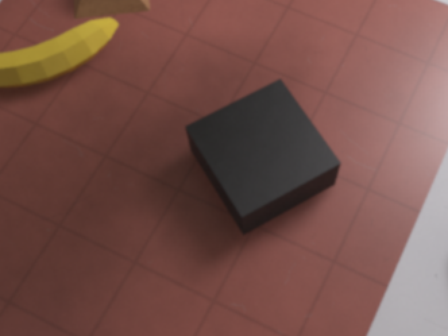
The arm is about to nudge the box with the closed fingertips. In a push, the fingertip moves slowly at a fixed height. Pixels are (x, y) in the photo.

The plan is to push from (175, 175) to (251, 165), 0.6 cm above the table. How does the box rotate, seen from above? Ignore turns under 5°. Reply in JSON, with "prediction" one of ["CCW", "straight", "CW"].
{"prediction": "straight"}

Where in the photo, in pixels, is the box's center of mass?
(262, 156)

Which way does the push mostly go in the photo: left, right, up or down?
right
